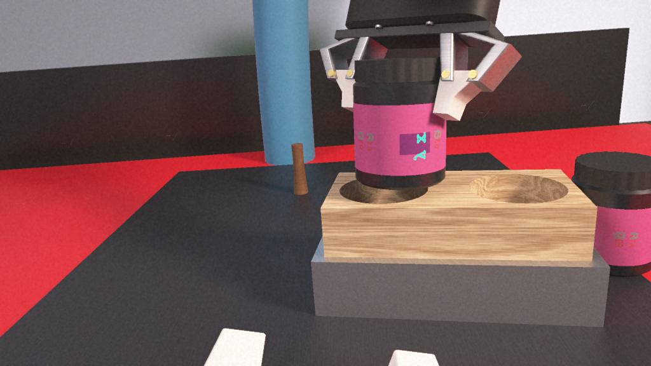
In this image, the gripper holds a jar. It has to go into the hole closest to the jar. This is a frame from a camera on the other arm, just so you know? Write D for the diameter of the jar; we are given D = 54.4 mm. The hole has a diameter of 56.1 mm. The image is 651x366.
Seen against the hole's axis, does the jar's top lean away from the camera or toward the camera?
Away

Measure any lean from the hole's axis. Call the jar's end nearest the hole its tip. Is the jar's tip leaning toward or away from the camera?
It's leaning toward the camera.
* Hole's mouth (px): (383,188)
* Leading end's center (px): (399,178)
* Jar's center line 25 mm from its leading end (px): (399,138)
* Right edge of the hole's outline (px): (428,187)
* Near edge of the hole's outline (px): (383,203)
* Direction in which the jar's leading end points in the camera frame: [0.04, 0.97, 0.25]

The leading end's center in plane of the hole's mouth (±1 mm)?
No
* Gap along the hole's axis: 8.4 mm
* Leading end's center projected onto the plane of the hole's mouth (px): (400,191)
